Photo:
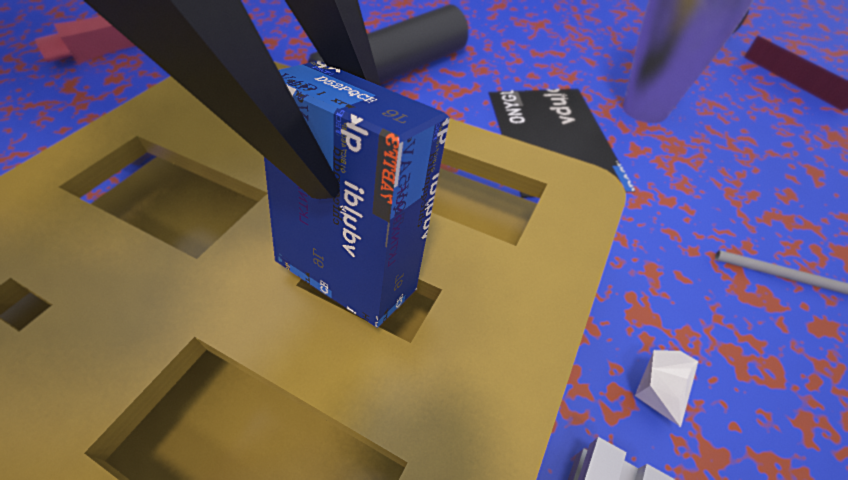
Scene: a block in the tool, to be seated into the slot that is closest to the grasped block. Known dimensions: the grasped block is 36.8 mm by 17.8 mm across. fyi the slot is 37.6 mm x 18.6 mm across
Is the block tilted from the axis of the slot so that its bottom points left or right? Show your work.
Bottom at [345, 277]
50 mm back along its center line: [352, 108]
If it were straight, that would be at [310, 132]
The difference has a component of 46.7 px right
At about 5.06 px/mm, that's 46.7 / 5.06 = 9.2 mm
Its upper end leans asin(9.2 / 50) = 11° that way, so its bottom points left
Final answer: Left
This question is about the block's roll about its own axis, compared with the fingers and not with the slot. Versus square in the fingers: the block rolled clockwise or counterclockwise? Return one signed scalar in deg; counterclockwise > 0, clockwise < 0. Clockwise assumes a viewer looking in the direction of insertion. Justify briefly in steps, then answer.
Across its bottom, its midline runs from [300, 249] to [394, 308]
Square in the fingers, that would run from [290, 258] to [403, 296]
So it's rolled about 16° clockwise
Final answer: -16
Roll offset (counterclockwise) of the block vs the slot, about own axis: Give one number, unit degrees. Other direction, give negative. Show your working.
Across its bottom, its midline runs from [300, 249] to [394, 308]
Matched to the slot, that would run from [296, 253] to [398, 303]
So it's rolled about 6° clockwise
Final answer: -6
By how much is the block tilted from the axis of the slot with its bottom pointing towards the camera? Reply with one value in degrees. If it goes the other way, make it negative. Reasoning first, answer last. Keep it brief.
If it were straight, the block would be seen about 35° from end-on
It's seen about 45° from end-on
Its upper end leans 45 - 35 = 10° farther from the camera, so its bottom points closer to the camera
Final answer: 10
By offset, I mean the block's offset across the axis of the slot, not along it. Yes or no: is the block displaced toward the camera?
No
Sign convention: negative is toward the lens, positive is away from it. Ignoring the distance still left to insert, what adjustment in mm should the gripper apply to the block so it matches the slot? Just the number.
-3.6
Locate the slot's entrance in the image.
[369, 287]
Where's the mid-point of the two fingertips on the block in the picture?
[355, 156]
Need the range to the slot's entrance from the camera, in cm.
12.3 cm
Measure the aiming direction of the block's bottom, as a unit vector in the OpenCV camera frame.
[-0.15, 0.76, 0.63]
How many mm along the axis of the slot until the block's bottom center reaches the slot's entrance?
2.1 mm
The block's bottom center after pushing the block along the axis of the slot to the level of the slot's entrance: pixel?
[346, 281]
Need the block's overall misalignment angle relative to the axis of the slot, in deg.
14 deg
